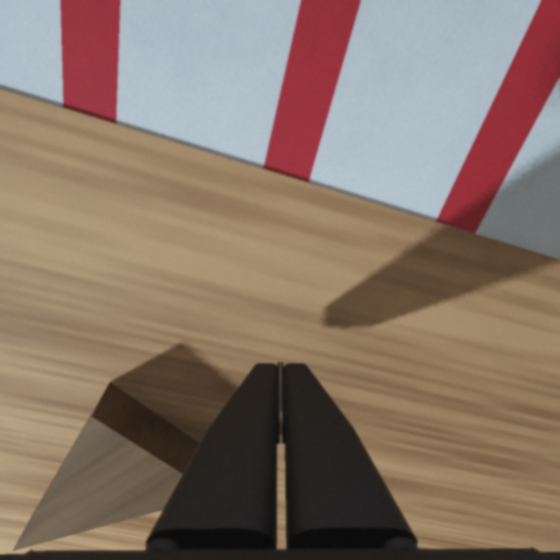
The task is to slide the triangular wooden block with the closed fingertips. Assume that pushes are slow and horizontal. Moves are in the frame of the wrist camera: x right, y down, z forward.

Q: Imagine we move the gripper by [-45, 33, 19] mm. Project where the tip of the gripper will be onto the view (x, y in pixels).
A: [147, 456]

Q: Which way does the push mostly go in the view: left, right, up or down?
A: left

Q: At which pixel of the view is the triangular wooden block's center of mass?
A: [110, 475]

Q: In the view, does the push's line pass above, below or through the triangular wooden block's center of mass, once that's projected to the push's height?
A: Through it

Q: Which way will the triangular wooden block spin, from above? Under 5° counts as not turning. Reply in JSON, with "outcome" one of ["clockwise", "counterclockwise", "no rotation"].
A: {"outcome": "no rotation"}

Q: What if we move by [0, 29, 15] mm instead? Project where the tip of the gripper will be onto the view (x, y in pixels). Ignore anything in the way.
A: [280, 448]

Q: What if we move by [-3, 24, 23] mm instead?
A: [271, 424]
